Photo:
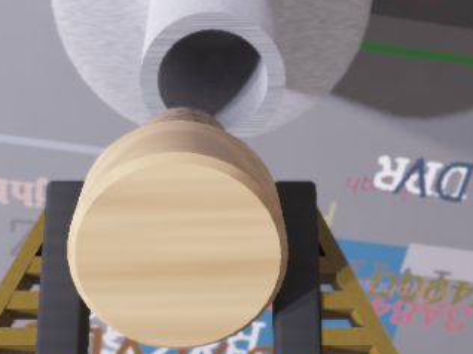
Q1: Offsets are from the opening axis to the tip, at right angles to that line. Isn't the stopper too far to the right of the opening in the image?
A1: No

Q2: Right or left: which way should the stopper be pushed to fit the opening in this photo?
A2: It should be pushed to the right.

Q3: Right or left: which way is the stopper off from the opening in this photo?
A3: It's off to the left.

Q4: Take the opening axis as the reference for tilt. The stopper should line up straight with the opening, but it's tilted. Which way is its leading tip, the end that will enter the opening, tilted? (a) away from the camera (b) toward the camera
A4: a

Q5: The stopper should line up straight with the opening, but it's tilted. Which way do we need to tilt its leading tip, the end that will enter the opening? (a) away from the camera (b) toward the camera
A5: b

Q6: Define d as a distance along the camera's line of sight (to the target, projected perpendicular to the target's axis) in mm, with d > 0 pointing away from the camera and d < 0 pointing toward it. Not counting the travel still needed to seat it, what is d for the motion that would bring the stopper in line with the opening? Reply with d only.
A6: -3

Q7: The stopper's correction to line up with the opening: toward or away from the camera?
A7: Toward
